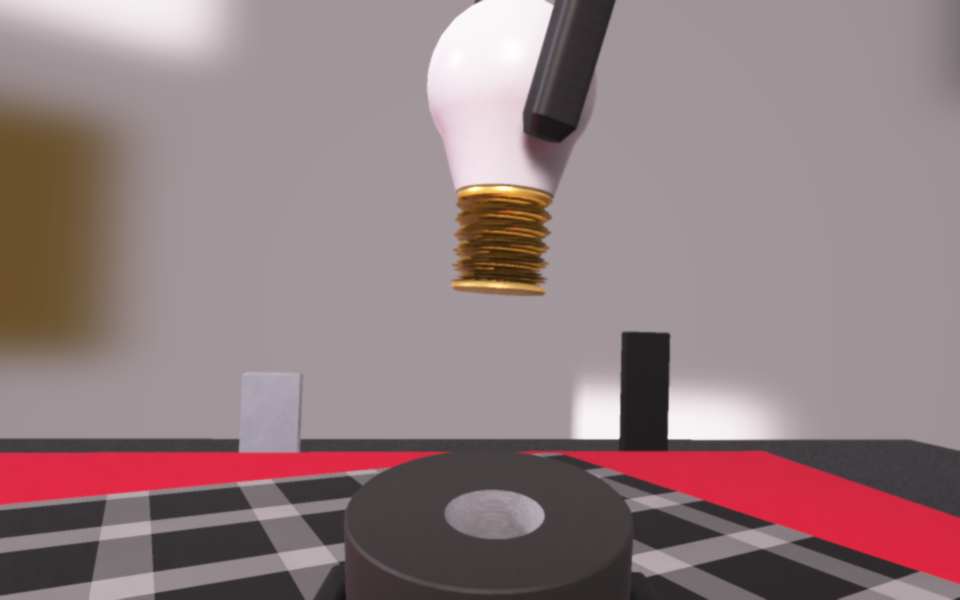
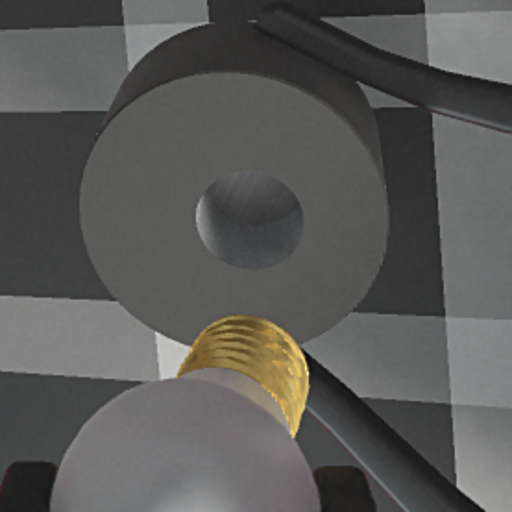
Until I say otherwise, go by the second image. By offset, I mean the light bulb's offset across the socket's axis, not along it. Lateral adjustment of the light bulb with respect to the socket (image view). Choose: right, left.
Left
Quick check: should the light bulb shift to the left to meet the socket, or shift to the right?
It should shift to the left.
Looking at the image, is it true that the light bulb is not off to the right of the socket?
No
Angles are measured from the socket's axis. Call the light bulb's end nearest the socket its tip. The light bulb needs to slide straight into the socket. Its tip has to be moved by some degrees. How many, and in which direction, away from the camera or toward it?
6 degrees, toward the camera.
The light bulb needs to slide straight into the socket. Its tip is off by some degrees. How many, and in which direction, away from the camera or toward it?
6 degrees, away from the camera.
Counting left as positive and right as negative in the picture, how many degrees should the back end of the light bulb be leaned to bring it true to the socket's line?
-9°
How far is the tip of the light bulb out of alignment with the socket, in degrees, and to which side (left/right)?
9 degrees, right
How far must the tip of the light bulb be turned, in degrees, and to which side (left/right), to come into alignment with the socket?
9 degrees, left
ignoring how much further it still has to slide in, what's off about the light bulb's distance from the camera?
it's too far
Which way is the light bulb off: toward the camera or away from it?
Away from the camera, 0.7 mm.
